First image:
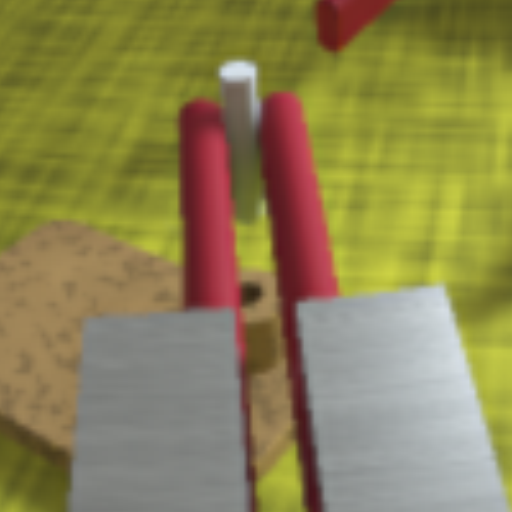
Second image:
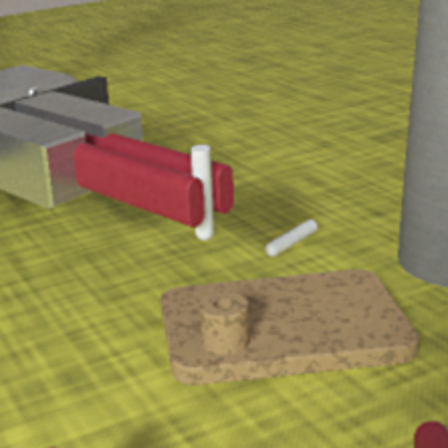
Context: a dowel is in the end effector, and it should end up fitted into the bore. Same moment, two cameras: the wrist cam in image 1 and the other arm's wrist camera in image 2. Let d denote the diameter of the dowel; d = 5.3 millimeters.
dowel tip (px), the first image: (248, 220)
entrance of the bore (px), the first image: (244, 294)
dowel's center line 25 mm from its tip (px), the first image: (238, 89)
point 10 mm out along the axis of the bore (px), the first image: (242, 250)
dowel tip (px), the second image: (205, 239)
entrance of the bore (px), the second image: (223, 303)
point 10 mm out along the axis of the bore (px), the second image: (221, 274)
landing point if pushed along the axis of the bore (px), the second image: (208, 299)
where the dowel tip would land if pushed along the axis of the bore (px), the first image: (252, 312)
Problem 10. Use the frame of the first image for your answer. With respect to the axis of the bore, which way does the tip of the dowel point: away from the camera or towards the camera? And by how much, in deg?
0°
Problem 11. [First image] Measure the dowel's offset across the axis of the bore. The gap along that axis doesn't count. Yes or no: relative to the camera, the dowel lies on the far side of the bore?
No
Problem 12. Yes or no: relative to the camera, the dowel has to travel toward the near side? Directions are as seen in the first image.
No
